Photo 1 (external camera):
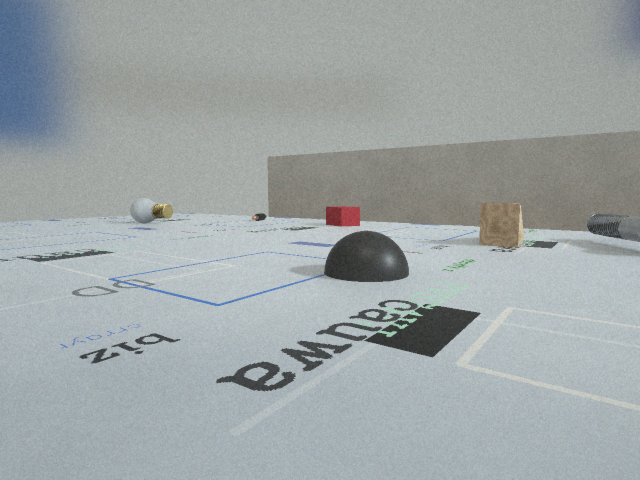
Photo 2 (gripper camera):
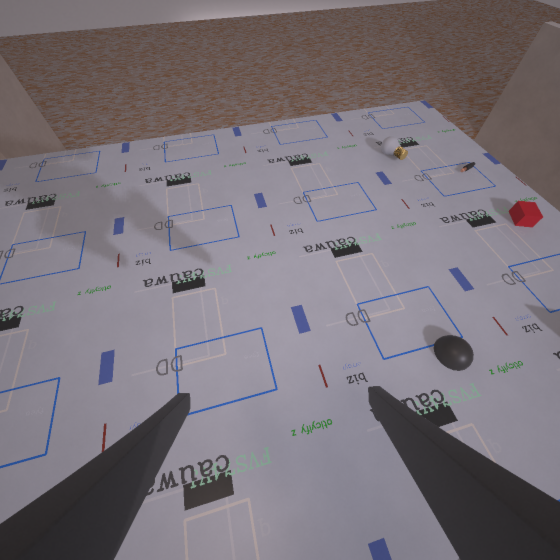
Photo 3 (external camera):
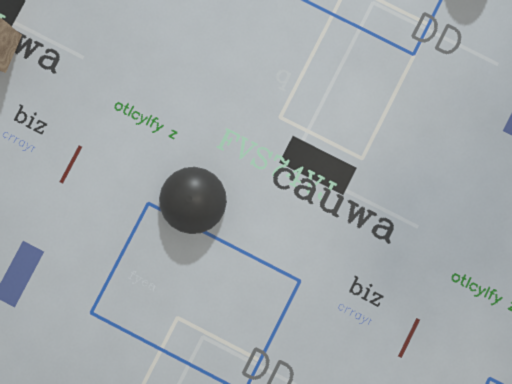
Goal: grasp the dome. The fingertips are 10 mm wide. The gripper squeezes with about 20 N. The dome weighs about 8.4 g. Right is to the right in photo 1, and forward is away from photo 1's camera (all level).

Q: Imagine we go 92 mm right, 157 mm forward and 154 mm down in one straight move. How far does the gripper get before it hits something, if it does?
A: About 189 mm
